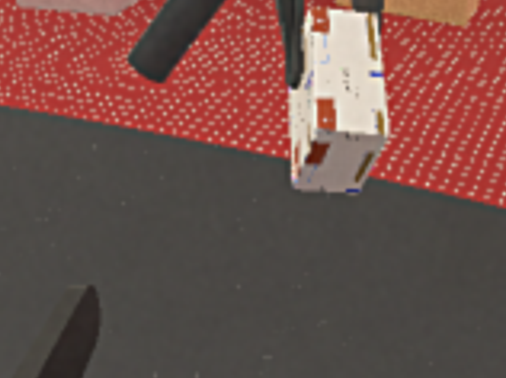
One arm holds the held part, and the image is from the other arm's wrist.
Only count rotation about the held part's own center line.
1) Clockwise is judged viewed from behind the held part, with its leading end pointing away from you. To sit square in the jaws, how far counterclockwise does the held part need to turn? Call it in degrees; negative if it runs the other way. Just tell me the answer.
9.2
